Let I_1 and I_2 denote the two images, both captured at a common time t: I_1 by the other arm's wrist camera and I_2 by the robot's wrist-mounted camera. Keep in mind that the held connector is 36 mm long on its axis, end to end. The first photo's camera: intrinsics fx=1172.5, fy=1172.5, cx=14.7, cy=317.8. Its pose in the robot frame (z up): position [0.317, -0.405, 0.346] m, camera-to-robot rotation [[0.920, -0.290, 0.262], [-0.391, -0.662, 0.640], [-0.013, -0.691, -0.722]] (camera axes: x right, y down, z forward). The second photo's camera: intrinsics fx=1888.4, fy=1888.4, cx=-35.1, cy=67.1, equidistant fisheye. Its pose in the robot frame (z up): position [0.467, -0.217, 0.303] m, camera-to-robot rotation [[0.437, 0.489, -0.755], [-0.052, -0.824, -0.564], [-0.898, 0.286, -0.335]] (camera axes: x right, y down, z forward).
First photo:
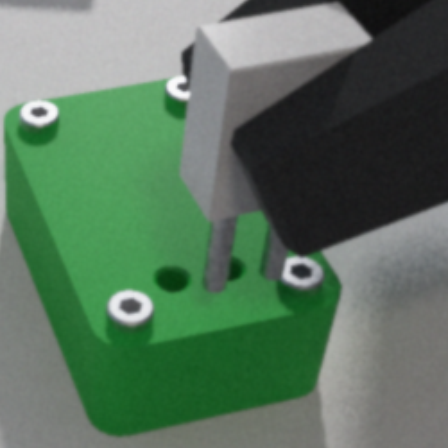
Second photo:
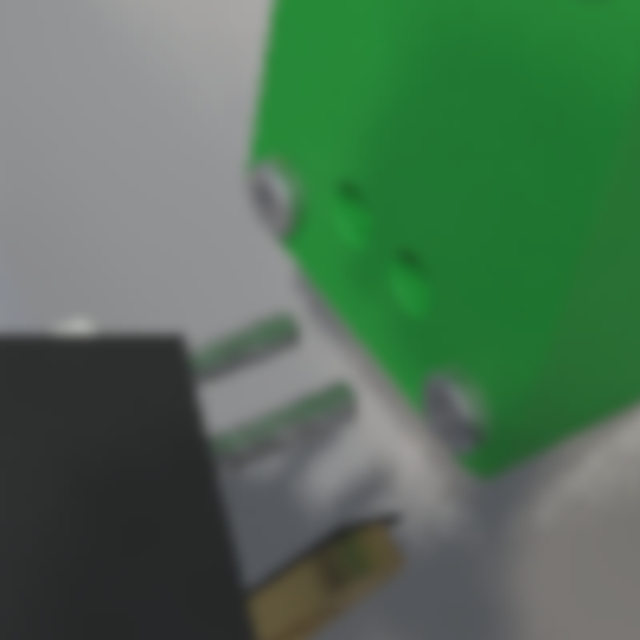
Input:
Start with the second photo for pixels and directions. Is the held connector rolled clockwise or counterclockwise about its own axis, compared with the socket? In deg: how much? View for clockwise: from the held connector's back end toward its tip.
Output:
Counterclockwise, 1°
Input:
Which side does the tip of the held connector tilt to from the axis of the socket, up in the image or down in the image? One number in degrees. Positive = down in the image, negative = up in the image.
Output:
0
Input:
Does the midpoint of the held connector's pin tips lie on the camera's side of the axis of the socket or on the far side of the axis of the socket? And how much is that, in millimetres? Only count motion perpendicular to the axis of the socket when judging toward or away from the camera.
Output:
Far side, 5 mm
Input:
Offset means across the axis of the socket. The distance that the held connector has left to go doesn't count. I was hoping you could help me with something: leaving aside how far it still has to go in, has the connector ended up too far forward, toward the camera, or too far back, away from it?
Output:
back
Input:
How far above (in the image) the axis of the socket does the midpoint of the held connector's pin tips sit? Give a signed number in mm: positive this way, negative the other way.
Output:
-6
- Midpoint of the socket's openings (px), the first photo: (199, 273)
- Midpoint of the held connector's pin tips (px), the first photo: (242, 278)
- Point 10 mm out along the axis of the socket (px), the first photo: (207, 218)
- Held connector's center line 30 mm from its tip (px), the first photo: (277, 85)
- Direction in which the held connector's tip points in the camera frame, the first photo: [0.01, 0.69, 0.72]
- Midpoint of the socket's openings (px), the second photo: (380, 247)
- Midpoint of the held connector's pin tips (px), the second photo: (318, 363)
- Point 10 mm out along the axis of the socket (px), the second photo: (268, 293)
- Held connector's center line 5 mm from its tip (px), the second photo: (262, 386)
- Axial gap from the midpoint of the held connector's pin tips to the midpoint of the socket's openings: 6 mm
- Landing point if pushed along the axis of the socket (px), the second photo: (380, 336)
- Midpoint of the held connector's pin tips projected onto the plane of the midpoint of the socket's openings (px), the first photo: (237, 309)
